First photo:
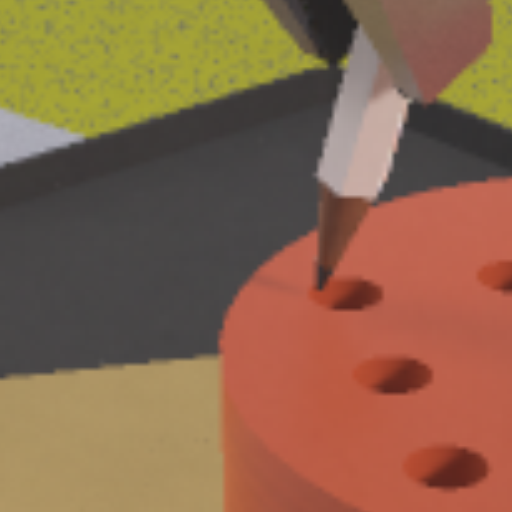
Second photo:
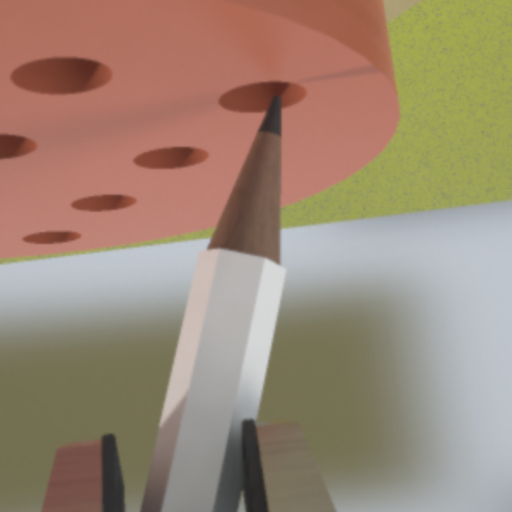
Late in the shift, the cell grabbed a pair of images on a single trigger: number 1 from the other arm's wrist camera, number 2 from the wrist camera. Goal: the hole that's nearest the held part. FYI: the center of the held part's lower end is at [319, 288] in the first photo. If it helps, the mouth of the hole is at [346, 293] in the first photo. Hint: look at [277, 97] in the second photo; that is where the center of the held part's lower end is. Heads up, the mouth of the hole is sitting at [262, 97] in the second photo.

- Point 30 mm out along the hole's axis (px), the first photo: [348, 92]
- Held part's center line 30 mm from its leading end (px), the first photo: [369, 114]
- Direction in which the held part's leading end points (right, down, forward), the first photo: [-0.24, 0.64, 0.73]
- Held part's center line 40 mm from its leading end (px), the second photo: [202, 449]
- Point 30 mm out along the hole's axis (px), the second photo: [291, 349]
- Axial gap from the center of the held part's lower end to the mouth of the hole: 1.5 mm
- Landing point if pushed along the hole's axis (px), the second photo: [276, 85]
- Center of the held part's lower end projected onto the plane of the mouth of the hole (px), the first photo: [319, 298]
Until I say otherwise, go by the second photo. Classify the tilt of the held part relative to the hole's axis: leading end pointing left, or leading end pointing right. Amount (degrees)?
Right, 17.7°
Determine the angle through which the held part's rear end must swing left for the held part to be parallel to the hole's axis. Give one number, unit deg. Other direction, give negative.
-17.7
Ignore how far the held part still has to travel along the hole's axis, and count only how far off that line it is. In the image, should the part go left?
Yes
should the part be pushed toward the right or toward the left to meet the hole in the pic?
toward the left
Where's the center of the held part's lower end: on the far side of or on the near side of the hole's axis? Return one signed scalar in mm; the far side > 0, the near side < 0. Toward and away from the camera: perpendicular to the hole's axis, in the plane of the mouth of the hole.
-3.8
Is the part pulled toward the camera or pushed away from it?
pulled
